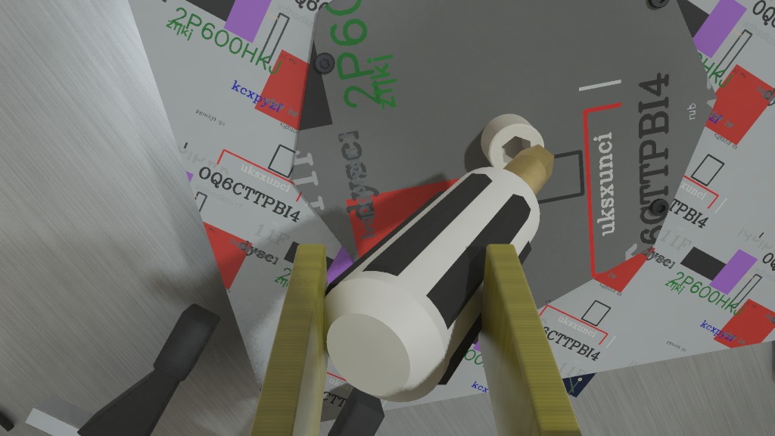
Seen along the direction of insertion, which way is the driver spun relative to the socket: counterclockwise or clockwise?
It's spun clockwise.
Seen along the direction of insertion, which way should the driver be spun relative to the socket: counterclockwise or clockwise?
It should be spun counterclockwise.
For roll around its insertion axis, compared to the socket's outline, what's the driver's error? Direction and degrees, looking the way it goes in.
Clockwise 12°
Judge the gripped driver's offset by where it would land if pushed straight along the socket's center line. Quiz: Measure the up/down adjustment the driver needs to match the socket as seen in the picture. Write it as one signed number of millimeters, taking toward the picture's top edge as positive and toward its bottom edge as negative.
-5.7 mm
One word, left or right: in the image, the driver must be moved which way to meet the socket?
right
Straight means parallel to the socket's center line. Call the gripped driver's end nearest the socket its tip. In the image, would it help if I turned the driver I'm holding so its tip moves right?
No
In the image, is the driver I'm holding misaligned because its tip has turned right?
Yes
